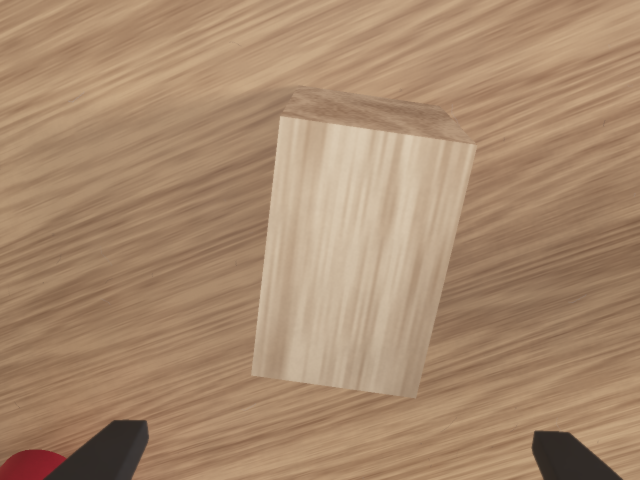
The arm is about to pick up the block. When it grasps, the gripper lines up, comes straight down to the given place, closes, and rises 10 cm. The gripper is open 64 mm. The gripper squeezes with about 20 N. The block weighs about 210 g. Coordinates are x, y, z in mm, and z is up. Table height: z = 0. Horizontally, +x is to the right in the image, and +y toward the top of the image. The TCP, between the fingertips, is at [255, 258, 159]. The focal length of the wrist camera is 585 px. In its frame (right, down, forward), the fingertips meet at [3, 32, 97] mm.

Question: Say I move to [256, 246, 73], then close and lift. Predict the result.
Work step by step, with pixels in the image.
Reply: Open fingertips: [242, 275] and [448, 278]
Their height above the table: 73 mm
Way in: clear.
Between the pads: nothing. They close 2 mm short of it.
Answer: The fingers miss it, and close on air.

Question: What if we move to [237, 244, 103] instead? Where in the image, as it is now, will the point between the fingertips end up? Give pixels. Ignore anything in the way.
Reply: [271, 330]

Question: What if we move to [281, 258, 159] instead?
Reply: [497, 438]
